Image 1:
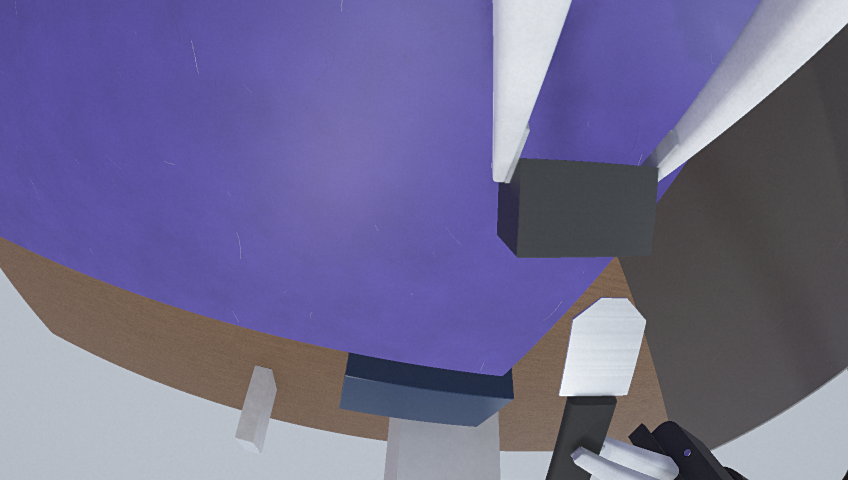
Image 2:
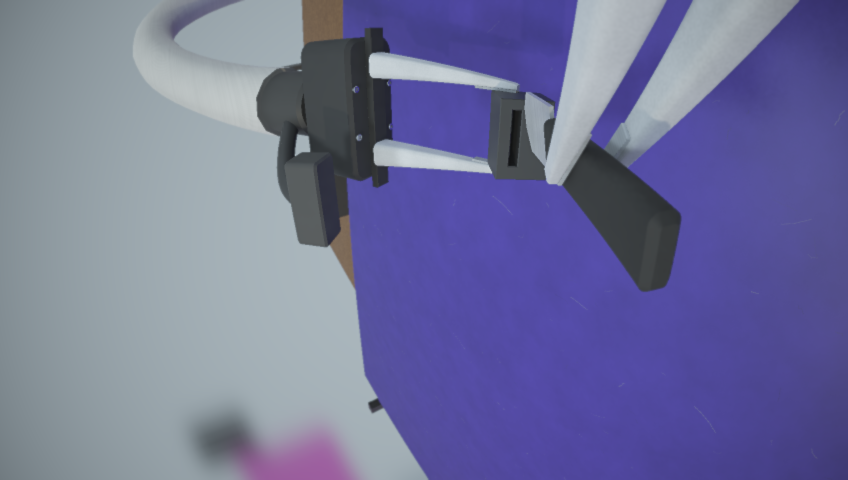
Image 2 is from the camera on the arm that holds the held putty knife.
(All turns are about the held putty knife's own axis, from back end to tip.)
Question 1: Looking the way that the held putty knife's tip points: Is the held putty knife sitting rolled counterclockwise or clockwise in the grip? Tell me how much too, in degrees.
Counterclockwise, 11 degrees
